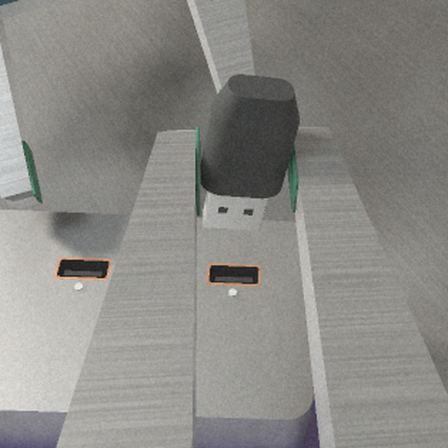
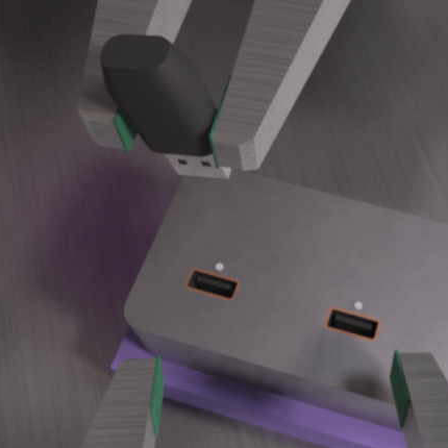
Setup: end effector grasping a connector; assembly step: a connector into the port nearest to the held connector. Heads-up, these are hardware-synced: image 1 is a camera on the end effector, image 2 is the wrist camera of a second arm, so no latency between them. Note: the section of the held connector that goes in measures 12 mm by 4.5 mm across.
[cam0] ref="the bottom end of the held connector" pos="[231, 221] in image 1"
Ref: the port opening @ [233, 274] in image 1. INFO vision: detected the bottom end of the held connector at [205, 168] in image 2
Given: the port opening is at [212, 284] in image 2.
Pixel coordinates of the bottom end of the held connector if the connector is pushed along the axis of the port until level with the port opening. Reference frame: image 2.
[227, 249]

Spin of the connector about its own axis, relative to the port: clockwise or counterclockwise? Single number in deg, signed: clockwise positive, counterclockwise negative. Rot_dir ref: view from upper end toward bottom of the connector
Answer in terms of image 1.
-5

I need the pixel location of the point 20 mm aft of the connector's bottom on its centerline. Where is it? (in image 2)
[171, 111]

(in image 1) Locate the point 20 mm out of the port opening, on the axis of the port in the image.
[234, 227]

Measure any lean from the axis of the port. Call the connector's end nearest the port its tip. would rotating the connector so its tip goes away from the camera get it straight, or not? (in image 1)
yes

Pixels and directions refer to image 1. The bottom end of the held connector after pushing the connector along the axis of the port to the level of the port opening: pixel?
[230, 313]

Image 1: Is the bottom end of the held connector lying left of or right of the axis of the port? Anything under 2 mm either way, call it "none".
none

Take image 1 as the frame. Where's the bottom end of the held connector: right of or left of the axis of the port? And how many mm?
left, 0.8 mm

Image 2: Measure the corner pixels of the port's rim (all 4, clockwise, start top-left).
[193, 269], [238, 282], [231, 299], [186, 286]

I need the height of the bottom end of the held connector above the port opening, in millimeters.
37.2 mm

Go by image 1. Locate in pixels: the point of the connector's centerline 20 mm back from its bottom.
[246, 152]

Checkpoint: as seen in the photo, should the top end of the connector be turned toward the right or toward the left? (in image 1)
left

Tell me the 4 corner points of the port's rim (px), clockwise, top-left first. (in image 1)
[210, 265], [258, 267], [258, 284], [208, 282]

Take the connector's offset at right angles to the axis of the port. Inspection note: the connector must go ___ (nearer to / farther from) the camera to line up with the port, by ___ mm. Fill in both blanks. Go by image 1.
Farther from, 11.0 mm

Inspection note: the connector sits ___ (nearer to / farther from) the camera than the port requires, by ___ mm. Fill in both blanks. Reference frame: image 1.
Nearer to, 11.0 mm

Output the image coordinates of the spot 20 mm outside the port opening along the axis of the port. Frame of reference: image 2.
[199, 248]

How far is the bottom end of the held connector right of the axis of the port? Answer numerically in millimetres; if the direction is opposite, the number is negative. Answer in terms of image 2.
6.5

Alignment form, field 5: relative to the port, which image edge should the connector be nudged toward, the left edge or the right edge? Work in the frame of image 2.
Left edge
